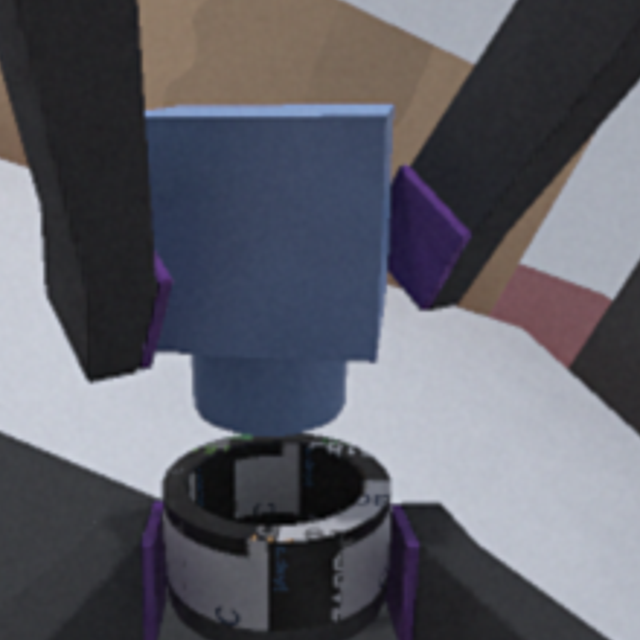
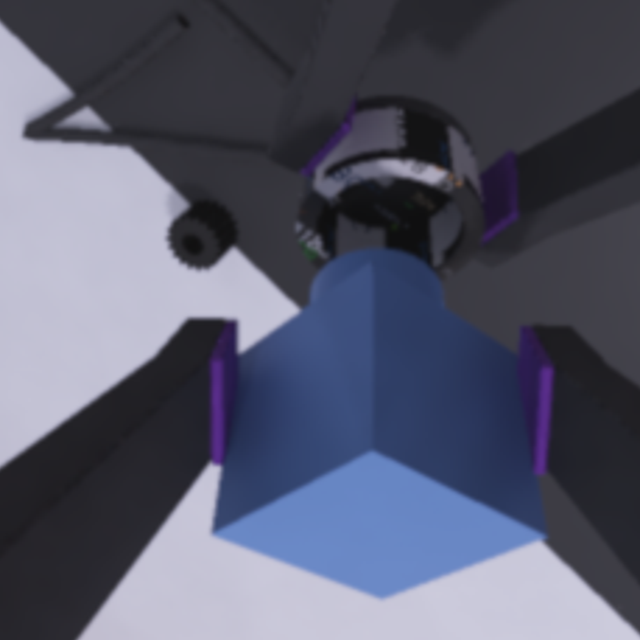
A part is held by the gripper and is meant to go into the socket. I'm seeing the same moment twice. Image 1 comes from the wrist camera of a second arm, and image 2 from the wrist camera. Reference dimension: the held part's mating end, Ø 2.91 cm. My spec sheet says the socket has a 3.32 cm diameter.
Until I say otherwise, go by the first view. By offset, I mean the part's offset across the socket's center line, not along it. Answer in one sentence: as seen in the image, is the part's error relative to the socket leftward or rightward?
Its error is leftward.
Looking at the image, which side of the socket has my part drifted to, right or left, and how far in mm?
Left, 1.1 mm
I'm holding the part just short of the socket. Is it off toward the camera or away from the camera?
It's off away from the camera.
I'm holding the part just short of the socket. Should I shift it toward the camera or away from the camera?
I should shift it toward the camera.
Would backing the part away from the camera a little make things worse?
Yes
